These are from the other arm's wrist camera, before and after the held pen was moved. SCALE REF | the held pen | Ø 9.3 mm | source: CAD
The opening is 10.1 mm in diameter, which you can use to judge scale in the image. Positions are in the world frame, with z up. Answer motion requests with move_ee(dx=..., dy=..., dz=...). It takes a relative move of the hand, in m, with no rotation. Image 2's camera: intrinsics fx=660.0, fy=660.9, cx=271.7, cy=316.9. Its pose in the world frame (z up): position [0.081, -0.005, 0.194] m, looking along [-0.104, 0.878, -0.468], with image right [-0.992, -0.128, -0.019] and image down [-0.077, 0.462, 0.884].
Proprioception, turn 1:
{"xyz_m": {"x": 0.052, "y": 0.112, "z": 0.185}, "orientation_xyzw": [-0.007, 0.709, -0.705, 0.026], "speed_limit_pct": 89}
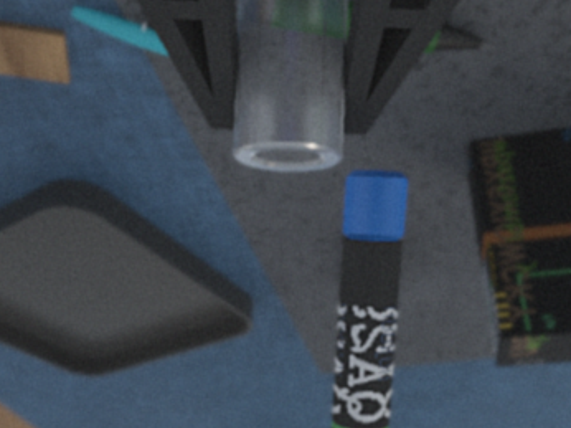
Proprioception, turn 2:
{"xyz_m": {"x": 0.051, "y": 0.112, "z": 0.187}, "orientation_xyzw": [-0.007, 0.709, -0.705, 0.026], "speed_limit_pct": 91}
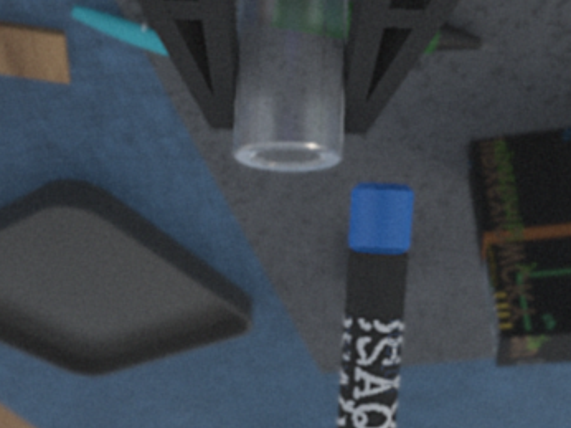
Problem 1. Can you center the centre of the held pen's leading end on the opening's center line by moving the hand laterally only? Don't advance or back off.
move_ee(dx=0.015, dy=0.001, dz=0.000)
